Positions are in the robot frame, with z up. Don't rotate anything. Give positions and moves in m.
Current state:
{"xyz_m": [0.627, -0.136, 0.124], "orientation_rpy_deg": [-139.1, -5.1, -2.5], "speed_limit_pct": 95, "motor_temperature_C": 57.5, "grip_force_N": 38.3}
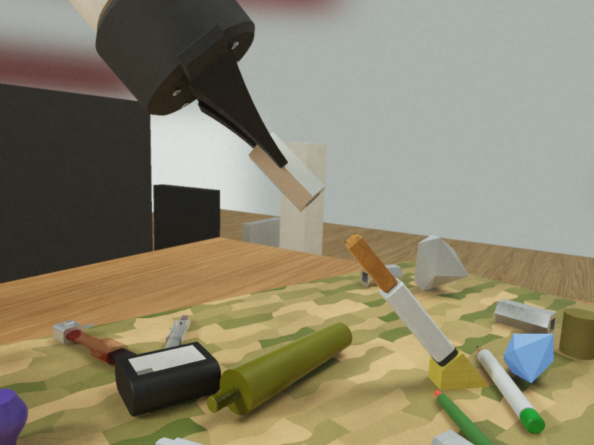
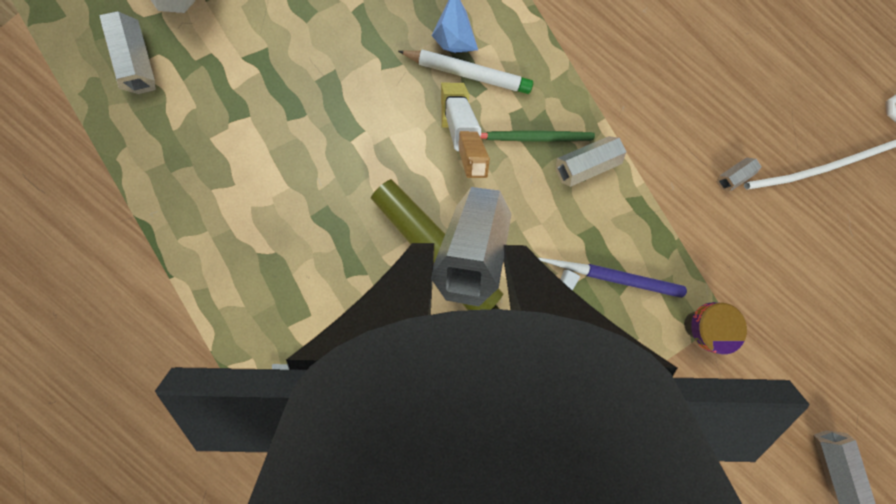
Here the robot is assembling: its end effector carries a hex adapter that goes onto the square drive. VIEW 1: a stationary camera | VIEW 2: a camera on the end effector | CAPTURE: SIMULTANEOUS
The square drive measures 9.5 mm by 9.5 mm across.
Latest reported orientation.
[-139.1, -5.1, -2.5]
